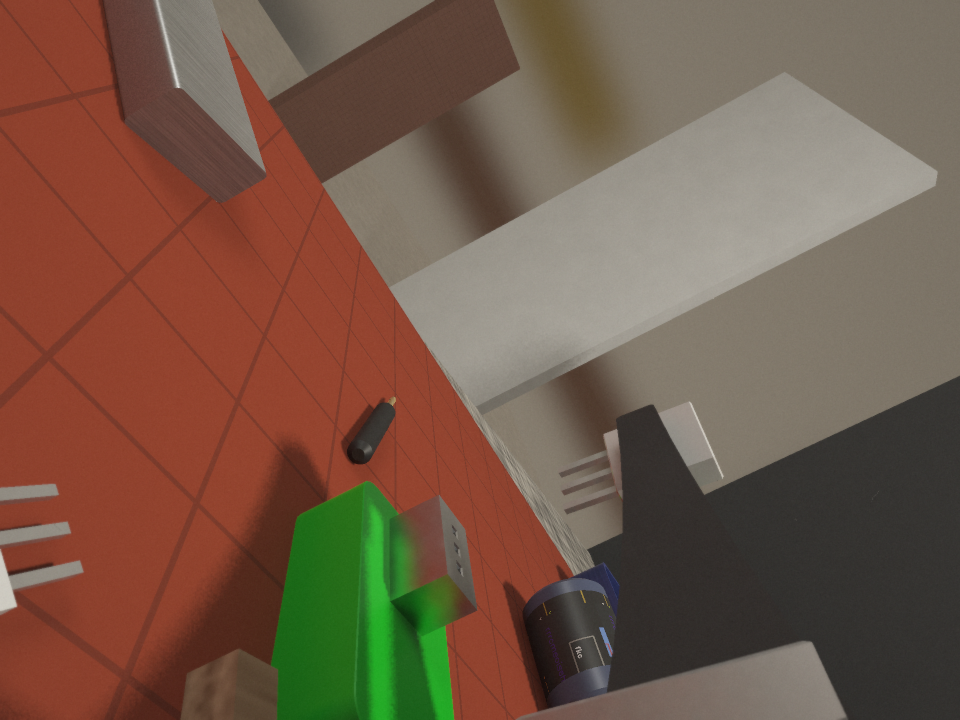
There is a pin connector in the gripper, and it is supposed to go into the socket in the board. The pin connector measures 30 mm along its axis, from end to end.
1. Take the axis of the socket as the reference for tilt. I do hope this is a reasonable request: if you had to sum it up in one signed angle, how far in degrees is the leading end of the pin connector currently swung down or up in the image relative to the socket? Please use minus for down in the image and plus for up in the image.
+5°

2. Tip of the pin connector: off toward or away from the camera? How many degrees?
Away, 7°

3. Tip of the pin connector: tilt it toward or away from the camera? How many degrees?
Toward, 7°

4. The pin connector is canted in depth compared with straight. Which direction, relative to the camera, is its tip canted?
Away from the camera

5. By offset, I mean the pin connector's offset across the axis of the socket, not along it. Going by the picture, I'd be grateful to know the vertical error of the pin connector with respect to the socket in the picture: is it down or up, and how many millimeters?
Up, 1.5 mm

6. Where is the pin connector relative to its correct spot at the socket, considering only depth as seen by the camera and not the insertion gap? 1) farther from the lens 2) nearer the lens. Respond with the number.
1
